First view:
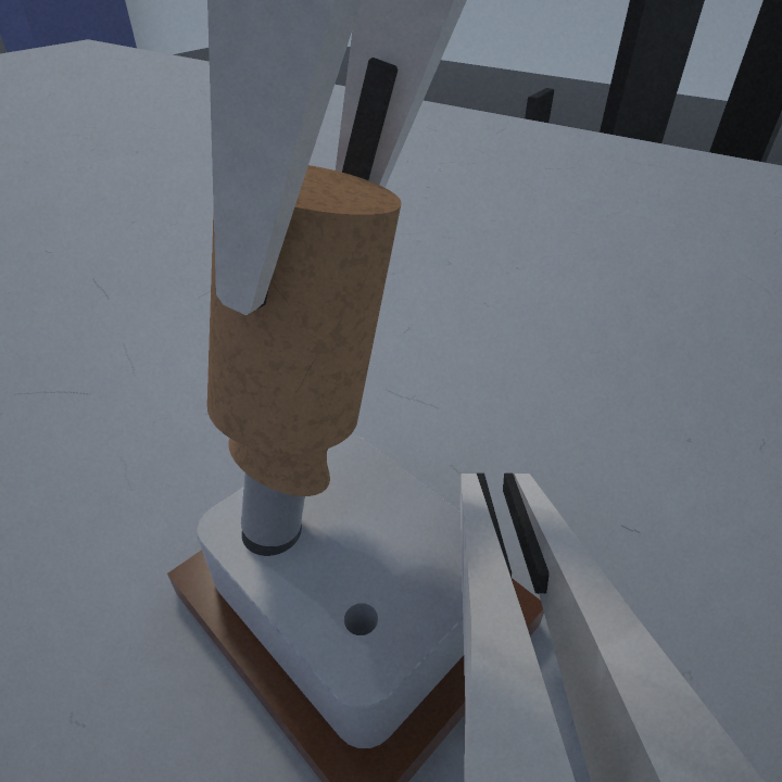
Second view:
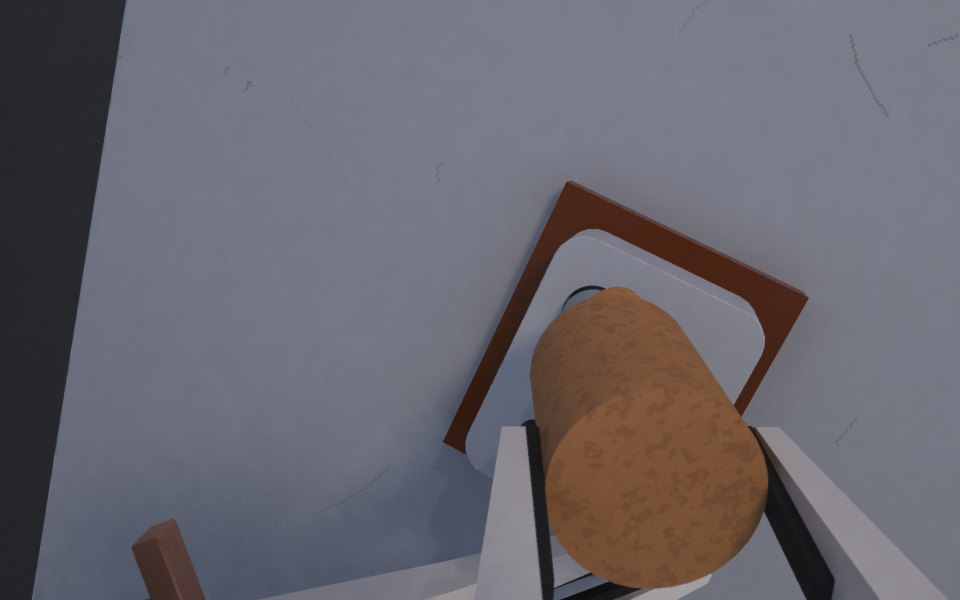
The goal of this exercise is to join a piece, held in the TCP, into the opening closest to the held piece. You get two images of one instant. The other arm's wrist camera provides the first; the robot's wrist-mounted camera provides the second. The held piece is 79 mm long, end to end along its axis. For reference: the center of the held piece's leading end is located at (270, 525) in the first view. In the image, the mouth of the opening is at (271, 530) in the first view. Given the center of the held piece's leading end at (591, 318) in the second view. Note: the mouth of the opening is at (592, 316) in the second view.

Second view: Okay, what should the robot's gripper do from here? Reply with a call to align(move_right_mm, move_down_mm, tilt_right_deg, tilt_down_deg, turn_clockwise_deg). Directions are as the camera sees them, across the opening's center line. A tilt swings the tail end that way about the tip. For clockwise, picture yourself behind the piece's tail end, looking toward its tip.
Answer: align(0.0, 0.0, -12, -7, 0)

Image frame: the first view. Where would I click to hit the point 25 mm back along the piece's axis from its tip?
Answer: (280, 442)

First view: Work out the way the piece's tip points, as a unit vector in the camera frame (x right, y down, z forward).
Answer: [-0.19, 0.84, 0.51]

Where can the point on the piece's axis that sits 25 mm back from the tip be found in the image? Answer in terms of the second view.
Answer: (605, 356)

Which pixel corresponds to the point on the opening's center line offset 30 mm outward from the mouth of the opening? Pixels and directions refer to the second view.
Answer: (577, 344)

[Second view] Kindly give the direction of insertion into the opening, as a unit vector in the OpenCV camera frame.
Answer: [0.22, -0.16, 0.96]

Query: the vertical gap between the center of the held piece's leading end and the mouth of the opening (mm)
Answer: 1.9

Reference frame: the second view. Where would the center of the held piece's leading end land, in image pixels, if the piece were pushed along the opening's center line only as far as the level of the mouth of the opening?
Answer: (592, 316)

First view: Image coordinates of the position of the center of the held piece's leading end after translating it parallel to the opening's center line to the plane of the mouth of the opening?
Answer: (271, 530)

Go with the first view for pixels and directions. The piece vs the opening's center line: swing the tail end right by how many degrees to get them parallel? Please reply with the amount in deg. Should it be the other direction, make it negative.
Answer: -13

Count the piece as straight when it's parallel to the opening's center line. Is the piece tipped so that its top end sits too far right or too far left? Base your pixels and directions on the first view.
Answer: right

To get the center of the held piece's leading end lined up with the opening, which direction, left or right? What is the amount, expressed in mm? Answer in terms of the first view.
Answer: 0.0 mm
